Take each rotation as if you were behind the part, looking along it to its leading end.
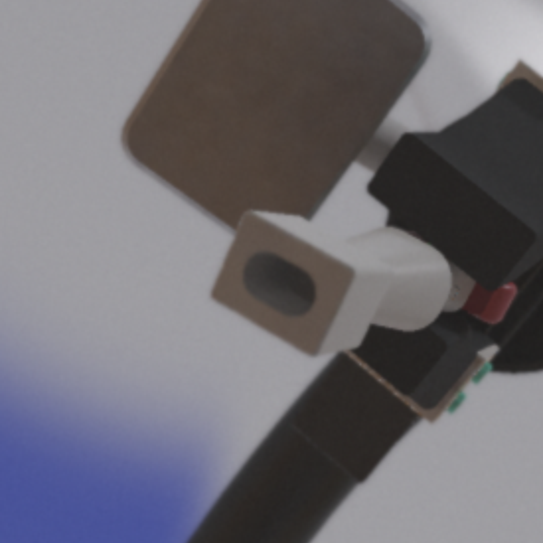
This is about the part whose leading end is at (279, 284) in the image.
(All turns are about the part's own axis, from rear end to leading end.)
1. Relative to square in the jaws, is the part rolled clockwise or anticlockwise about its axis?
Clockwise
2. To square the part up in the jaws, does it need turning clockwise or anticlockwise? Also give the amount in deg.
11 deg anticlockwise
